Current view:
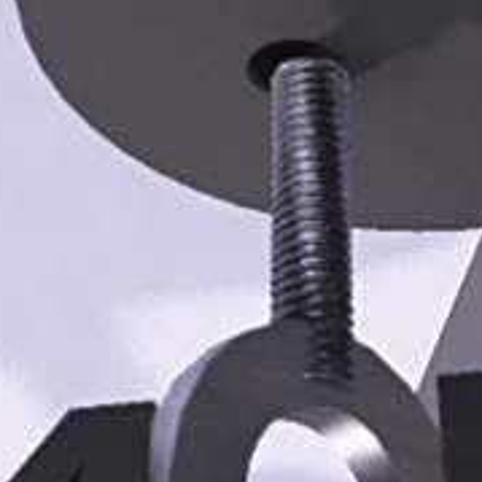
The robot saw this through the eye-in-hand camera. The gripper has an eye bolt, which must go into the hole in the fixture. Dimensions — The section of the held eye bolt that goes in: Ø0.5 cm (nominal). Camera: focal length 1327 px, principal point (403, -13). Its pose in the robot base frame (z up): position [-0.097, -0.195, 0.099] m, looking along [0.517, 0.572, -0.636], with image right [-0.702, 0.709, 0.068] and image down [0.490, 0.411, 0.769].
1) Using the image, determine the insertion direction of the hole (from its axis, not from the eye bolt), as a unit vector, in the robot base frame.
[0.00, 0.00, -1.00]

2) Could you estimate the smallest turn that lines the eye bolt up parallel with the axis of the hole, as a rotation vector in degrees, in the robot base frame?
[1, -3, 0]

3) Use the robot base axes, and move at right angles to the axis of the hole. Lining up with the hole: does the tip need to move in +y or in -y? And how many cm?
0.11 cm -y

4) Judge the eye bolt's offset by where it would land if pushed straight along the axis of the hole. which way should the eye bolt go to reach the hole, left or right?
left

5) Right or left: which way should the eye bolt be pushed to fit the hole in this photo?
It should be pushed to the left.

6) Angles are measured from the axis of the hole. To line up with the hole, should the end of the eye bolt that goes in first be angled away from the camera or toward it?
away
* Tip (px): (310, 76)
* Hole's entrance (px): (294, 68)
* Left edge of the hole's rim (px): (249, 69)
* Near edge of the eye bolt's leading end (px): (310, 55)
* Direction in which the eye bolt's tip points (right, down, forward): [-0.05, -0.80, 0.60]
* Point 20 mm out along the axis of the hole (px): (300, 363)
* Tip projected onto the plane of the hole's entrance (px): (310, 73)
